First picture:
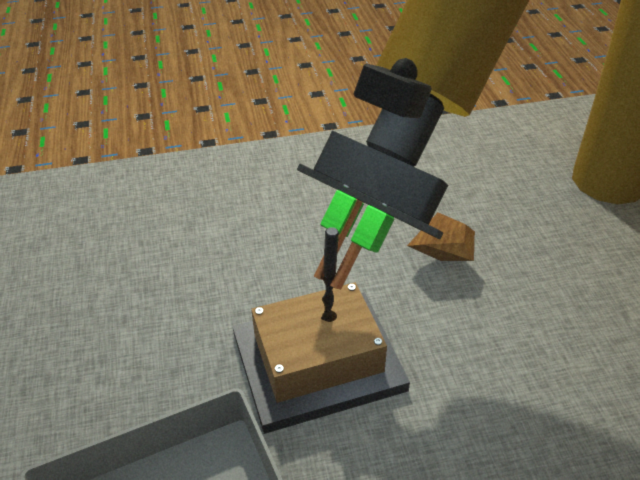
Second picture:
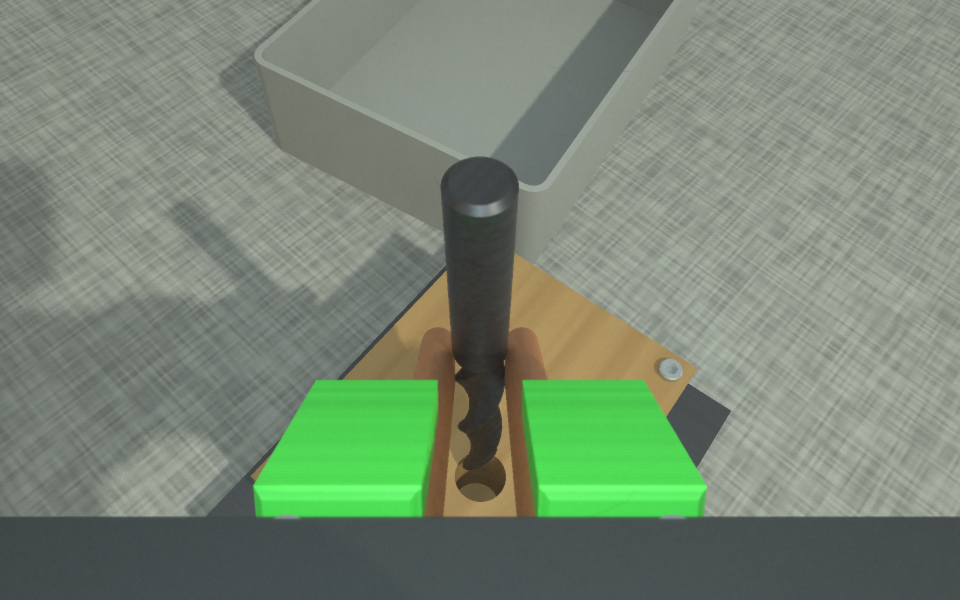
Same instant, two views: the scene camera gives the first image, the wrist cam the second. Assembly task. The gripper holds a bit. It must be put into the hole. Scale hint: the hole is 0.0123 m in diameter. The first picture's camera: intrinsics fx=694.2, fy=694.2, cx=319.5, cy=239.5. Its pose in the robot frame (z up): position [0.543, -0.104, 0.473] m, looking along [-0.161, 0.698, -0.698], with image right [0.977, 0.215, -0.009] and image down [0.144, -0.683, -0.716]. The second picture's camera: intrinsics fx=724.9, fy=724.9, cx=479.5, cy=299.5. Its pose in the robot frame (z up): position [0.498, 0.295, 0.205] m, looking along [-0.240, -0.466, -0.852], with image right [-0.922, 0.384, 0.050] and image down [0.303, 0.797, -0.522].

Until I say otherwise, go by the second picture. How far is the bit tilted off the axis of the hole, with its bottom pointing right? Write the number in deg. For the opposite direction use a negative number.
3
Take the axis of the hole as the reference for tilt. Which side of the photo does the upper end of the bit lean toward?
The left.
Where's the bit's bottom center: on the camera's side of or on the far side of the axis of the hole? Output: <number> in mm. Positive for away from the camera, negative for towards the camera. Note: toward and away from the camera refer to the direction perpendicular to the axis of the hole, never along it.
4.3
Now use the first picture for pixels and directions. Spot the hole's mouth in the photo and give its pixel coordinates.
(329, 316)
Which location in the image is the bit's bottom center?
(326, 318)
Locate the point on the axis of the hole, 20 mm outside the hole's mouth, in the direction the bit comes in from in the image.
(329, 299)
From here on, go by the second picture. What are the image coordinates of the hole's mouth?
(480, 476)
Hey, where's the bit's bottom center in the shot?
(479, 456)
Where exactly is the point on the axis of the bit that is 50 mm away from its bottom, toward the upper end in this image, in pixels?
(479, 363)
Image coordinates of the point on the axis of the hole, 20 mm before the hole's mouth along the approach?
(485, 447)
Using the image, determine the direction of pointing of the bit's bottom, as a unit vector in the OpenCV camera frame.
[0.00, 0.52, 0.85]
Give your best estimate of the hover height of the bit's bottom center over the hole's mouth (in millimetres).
1.3 mm
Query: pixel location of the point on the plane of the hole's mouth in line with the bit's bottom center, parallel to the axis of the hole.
(479, 458)
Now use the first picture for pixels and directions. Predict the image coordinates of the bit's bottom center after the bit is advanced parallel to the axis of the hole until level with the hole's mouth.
(326, 319)
